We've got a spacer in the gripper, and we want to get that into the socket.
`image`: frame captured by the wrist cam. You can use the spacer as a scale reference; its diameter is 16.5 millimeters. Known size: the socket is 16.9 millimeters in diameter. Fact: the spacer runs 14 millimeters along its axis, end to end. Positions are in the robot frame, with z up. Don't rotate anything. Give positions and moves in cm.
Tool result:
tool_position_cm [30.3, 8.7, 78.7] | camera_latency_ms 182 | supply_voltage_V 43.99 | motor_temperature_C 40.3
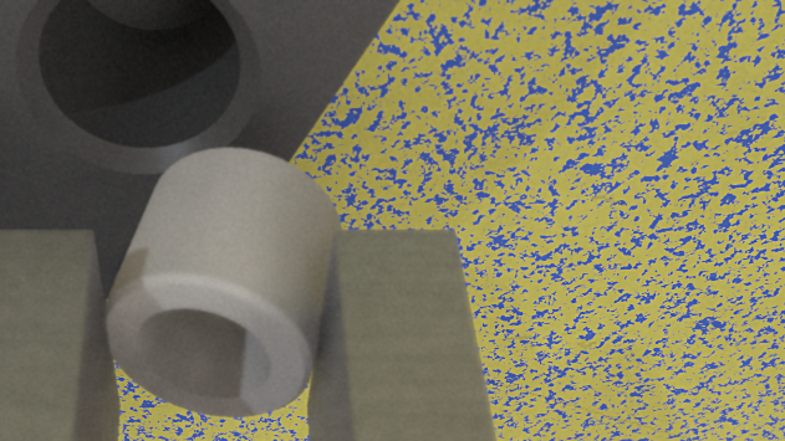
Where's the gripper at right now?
[30.3, 8.7, 78.7]
